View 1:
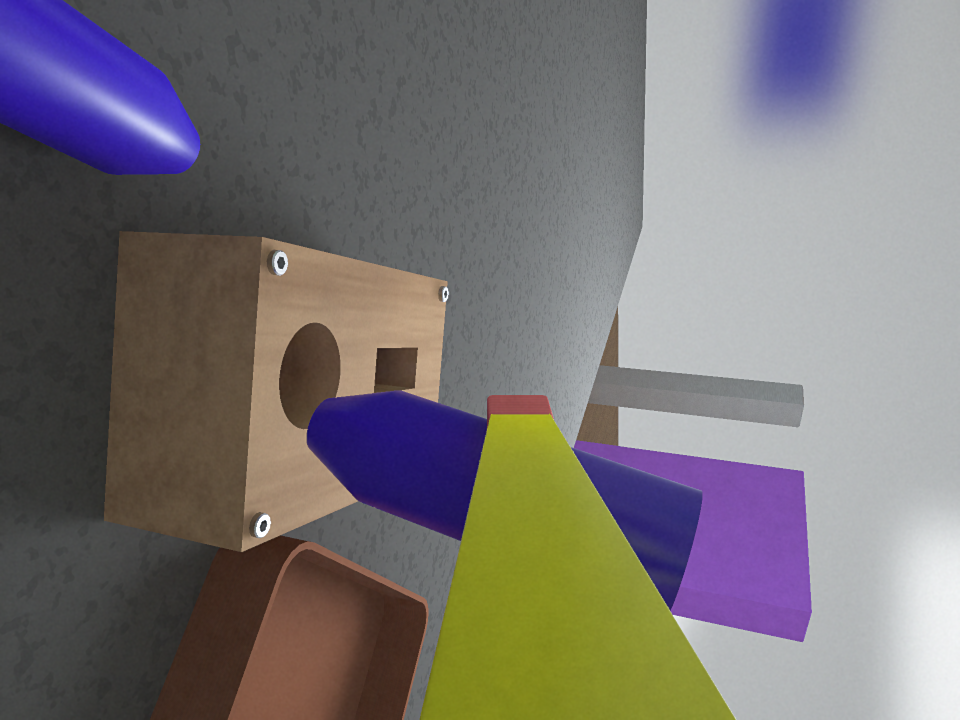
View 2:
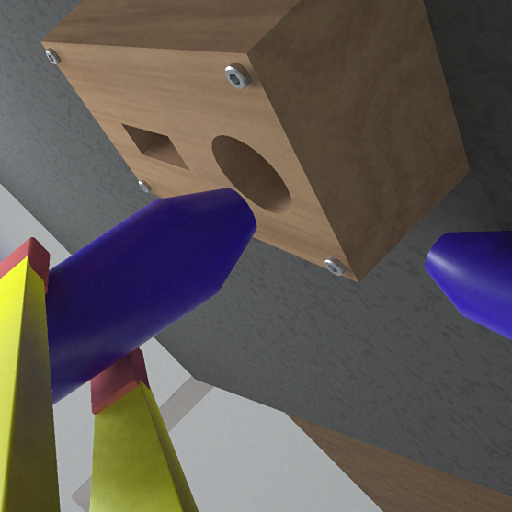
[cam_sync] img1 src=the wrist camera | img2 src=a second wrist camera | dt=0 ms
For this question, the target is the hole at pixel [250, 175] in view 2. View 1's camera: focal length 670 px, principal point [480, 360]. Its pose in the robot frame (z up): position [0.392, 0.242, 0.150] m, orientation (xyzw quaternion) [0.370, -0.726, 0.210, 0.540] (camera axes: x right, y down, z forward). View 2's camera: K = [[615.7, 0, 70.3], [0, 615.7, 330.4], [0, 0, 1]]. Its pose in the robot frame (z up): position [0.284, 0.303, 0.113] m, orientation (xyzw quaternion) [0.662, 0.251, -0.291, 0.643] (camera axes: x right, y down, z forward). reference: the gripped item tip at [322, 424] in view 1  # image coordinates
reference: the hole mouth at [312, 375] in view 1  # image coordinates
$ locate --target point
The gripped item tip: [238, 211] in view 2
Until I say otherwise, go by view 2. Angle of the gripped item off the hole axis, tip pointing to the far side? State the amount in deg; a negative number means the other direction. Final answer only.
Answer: 4

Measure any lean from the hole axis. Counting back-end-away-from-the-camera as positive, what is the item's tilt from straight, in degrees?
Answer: -4 degrees

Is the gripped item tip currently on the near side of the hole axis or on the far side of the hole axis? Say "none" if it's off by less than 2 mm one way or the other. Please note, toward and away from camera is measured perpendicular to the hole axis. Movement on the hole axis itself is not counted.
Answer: near side

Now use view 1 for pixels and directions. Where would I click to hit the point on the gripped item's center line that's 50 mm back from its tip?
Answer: [513, 493]

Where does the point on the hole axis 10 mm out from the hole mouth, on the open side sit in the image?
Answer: [343, 379]

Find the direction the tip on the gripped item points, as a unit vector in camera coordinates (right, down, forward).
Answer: [-0.92, -0.28, 0.26]

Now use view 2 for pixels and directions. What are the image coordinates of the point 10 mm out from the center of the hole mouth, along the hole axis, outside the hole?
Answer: [225, 200]

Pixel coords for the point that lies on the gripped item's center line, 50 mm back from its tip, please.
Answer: [74, 322]

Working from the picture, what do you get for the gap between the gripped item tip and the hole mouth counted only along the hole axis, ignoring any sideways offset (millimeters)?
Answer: 16.6 mm

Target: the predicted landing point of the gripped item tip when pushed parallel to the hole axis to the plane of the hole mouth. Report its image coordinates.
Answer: [285, 164]

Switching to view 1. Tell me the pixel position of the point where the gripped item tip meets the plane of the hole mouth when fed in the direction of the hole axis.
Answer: [265, 416]

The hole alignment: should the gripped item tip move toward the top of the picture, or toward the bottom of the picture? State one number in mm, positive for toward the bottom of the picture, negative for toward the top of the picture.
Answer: -12.1

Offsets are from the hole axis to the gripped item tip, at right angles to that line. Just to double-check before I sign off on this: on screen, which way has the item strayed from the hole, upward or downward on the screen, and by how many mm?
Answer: Downward, 12.1 mm
